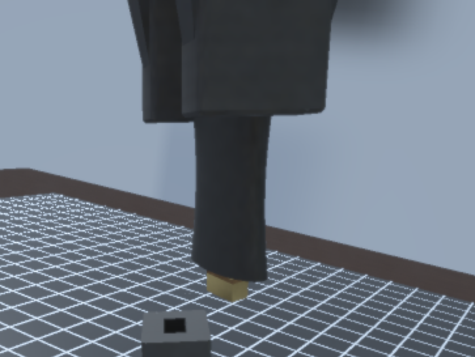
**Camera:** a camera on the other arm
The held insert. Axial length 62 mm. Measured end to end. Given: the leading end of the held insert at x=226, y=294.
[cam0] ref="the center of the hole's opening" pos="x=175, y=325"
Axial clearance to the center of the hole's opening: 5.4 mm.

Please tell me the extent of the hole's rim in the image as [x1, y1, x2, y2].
[164, 318, 186, 333]
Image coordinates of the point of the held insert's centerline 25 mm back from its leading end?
x=229, y=142
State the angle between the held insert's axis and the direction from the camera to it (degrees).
67°
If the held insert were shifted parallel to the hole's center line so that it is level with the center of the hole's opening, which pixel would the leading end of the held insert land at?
x=227, y=324
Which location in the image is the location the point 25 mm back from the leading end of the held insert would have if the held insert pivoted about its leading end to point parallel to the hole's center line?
x=225, y=141
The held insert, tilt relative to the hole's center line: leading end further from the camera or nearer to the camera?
Further
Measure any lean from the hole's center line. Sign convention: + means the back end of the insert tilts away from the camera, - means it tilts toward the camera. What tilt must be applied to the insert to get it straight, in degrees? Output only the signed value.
+5
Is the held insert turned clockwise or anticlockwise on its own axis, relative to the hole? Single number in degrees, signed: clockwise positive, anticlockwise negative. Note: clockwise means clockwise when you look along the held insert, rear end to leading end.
-35
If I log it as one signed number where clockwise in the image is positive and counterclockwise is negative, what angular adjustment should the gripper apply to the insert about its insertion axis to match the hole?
35°
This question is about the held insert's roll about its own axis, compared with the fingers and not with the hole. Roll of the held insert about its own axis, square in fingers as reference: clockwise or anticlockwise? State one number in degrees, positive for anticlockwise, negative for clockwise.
+21
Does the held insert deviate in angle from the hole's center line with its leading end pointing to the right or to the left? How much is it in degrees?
Left, 1°
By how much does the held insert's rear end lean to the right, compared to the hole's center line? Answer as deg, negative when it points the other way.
+1
